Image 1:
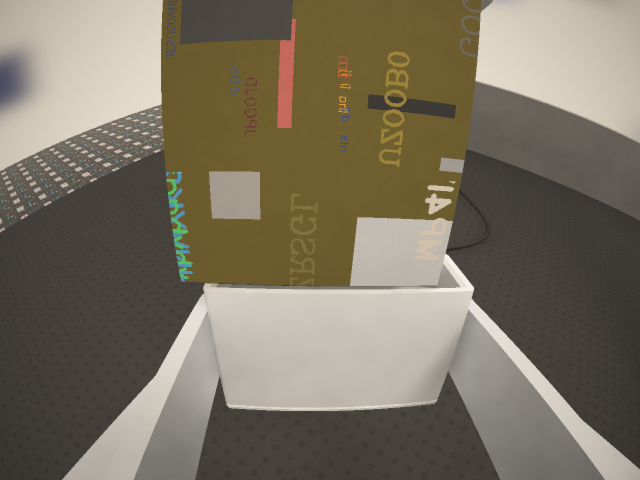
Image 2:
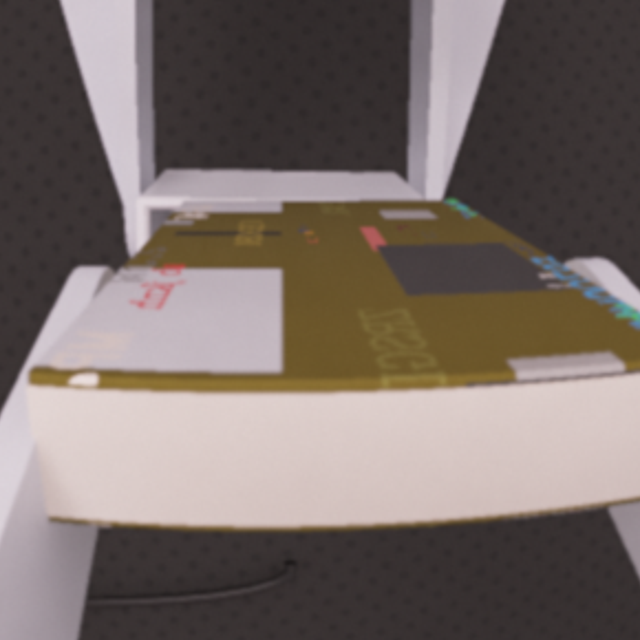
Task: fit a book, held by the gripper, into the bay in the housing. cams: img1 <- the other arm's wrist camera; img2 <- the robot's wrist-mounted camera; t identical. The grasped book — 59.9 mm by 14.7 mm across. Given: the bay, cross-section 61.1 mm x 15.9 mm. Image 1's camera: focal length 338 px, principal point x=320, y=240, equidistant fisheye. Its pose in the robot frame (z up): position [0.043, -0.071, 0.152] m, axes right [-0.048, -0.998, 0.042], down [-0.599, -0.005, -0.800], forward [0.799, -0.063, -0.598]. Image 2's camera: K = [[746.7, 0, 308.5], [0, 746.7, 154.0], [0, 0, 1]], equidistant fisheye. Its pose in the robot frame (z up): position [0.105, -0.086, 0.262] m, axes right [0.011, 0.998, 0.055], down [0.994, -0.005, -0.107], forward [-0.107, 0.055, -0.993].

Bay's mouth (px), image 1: x=341, y=271
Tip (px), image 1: x=310, y=270
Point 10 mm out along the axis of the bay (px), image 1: x=343, y=234
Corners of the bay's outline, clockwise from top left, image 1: x=228, y=255, x=441, y=257, x=462, y=285, x=215, y=285
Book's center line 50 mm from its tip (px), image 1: x=320, y=50
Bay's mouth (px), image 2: x=284, y=246
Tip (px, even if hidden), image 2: x=320, y=232
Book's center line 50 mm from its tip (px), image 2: x=337, y=290
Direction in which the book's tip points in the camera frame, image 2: [-0.04, -0.08, 1.00]
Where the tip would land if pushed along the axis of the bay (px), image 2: x=319, y=230
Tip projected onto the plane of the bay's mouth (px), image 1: x=310, y=277
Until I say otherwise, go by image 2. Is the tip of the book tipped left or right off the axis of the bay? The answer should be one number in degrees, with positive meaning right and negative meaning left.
1
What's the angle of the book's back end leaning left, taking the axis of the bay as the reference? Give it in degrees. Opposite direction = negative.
1
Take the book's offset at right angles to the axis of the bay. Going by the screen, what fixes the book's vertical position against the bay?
Bring it lower
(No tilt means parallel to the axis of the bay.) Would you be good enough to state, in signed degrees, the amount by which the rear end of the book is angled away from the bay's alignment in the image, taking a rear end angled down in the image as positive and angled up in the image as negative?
-3°
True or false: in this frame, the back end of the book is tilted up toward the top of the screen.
True
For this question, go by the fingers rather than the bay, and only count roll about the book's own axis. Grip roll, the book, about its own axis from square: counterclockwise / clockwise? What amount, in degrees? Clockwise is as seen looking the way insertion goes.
0°
